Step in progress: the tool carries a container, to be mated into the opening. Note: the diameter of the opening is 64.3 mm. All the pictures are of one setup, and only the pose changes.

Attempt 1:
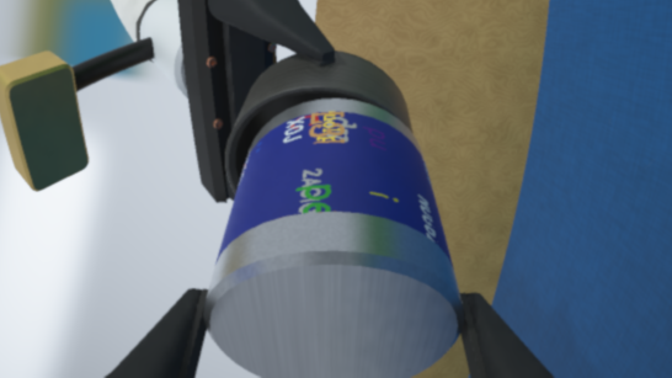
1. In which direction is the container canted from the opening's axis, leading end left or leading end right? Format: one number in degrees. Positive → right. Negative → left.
-1
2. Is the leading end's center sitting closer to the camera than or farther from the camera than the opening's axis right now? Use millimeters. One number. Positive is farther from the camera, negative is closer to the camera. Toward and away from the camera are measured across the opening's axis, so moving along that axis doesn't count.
-2.4
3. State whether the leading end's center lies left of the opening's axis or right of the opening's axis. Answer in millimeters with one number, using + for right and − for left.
5.3
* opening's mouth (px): (321, 174)

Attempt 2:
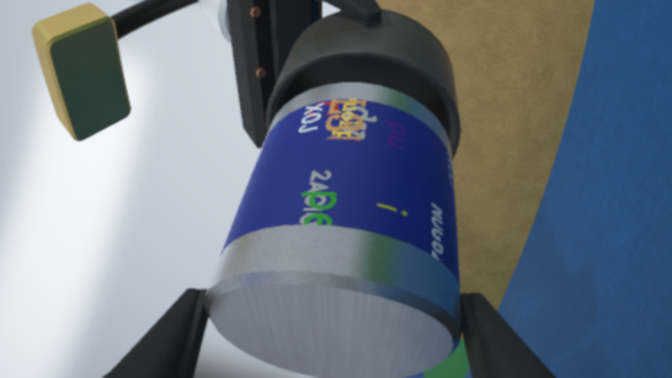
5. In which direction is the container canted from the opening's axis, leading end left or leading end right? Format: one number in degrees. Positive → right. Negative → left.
0
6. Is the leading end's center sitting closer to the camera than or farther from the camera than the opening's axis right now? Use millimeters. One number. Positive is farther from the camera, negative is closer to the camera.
-0.3
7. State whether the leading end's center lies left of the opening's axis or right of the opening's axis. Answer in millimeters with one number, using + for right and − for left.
-0.2
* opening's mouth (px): (361, 135)

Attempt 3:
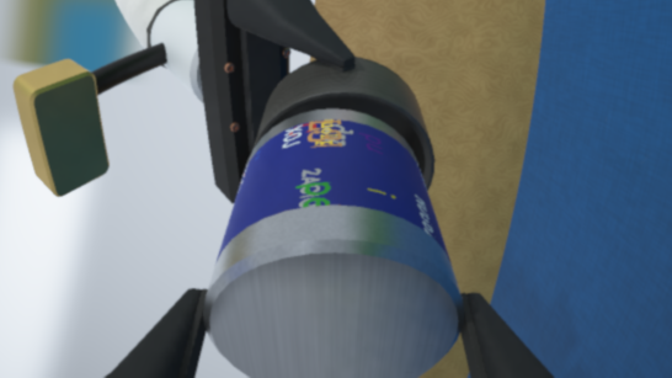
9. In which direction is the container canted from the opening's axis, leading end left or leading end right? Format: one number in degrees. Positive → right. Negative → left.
-1
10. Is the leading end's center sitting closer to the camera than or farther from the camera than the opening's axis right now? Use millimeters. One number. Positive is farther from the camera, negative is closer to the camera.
-2.9
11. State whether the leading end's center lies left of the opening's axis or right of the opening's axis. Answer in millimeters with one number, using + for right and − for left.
-3.9
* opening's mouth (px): (343, 173)
